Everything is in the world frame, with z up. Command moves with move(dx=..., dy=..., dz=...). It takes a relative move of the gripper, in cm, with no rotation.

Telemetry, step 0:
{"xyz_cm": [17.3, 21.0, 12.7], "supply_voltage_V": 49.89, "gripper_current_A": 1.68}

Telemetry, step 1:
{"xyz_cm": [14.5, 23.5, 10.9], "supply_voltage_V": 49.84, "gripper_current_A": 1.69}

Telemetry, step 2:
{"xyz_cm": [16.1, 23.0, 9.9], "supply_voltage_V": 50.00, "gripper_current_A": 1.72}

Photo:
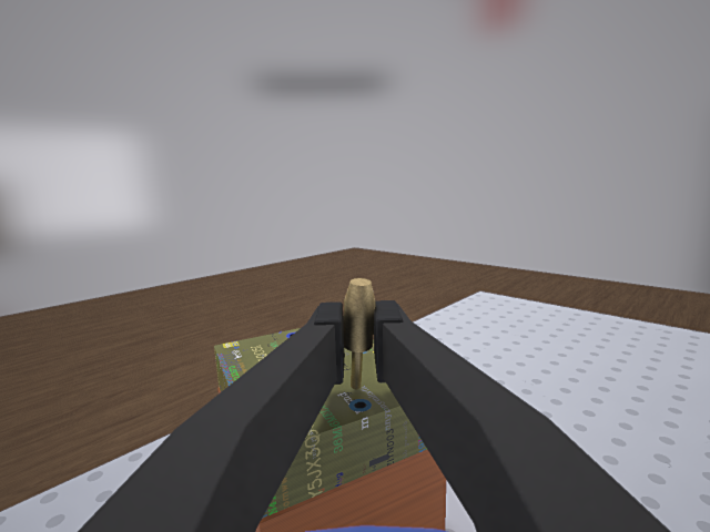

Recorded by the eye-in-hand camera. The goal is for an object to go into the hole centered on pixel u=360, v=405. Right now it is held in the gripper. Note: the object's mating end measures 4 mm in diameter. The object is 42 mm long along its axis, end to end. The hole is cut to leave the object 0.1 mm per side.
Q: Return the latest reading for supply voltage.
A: 50.00 V
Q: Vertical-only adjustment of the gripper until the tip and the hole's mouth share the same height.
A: move(dx=0.0, dy=0.0, dz=-0.2)
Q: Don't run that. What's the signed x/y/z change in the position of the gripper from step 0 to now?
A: [-1.2, 2.0, -2.8]
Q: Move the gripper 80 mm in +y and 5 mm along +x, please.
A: move(dx=0.5, dy=8.0, dz=0.0)
